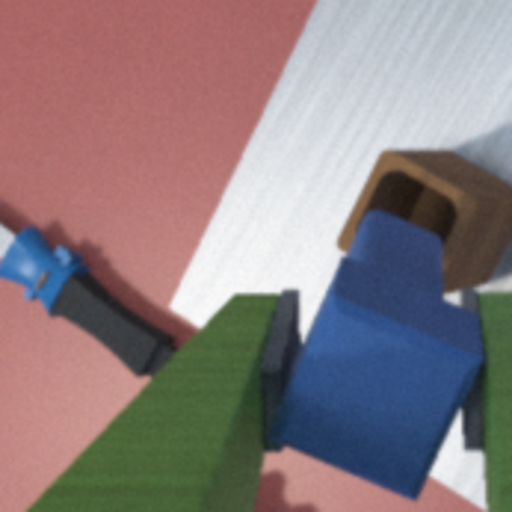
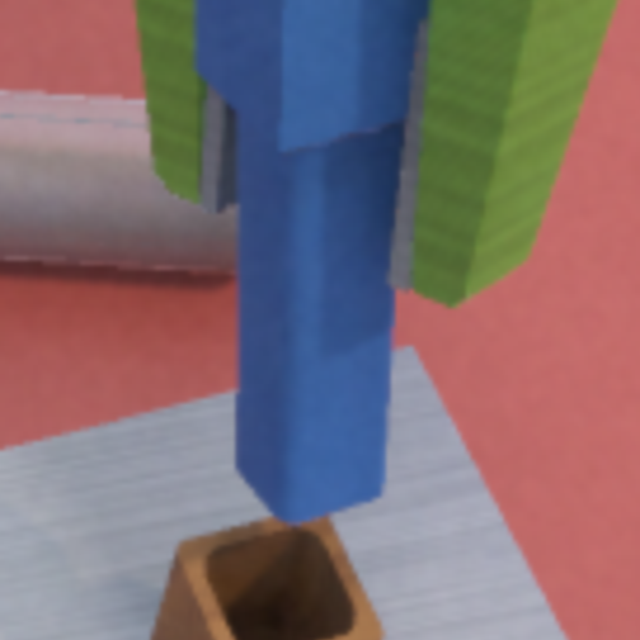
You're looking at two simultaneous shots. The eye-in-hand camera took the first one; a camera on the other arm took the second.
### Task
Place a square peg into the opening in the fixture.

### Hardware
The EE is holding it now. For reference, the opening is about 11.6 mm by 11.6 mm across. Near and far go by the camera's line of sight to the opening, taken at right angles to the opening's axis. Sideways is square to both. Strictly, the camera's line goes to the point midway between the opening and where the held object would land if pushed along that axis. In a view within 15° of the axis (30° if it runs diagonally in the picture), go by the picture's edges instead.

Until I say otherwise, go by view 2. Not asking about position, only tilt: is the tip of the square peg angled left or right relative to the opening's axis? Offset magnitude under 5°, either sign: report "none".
Right
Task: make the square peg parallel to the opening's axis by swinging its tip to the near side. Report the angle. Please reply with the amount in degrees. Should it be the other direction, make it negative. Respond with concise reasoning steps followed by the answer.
Tip at (309, 481)
30 mm back along its center line: (319, 173)
If it were straight, that would be at (388, 267)
The difference has a component of 86.4 px to the far side
At about 10.33 px/mm, that's 86.4 / 10.33 = 8.4 mm
Its tail end leans asin(8.4 / 30) = 16° that way, so its tip points to the near side
Answer: -16
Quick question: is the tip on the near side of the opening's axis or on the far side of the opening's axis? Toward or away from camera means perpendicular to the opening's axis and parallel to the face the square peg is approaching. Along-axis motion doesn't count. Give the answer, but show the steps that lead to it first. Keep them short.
View 2: tip at (309, 481), opening at (279, 591)
View 1: tip at (391, 259), opening at (405, 224)
Let g be the gap along the axis, d the offset away from view 2's camera, and s the offset to the right in view 2
s ≈ -0.9 mm
In view 2 it looks 9.6 mm out along the axis: 0.52 g + 0.86 d = 9.6
In view 1 it looks 4.0 mm across the axis (down is positive): 0.97 d + 0.25 s = 4.0
Solving: g = 11.3 mm, d = 4.4 mm
Answer: Far side
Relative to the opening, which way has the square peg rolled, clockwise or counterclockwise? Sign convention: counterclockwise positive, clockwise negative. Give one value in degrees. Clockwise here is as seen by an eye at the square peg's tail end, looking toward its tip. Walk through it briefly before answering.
Across its tip, its midline runs from (259, 496) to (358, 466)
Matched to the opening, that would run from (258, 495) to (359, 468)
So it's rolled about 2° counterclockwise
Answer: 2
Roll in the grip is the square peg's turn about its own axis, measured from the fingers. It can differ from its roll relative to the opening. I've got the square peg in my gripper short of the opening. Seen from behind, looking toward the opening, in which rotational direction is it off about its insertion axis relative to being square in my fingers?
Clockwise
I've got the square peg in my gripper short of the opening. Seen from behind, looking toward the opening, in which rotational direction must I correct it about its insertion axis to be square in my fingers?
Counter-clockwise
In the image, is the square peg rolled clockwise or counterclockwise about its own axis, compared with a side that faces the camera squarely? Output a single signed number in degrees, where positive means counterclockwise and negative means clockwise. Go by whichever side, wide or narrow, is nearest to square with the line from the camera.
29
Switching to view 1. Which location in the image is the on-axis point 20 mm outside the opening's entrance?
(343, 231)
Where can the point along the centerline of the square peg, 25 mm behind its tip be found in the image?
(384, 315)
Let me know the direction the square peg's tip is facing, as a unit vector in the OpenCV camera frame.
[0.00, -0.17, 0.99]
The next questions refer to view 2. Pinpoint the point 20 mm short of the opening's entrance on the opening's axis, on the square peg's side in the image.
(324, 471)
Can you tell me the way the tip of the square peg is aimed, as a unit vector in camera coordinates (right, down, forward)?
[0.10, 0.78, 0.62]
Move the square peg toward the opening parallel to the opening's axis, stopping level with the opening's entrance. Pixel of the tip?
(284, 548)
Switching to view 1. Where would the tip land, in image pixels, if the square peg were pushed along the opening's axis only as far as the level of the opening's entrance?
(423, 254)
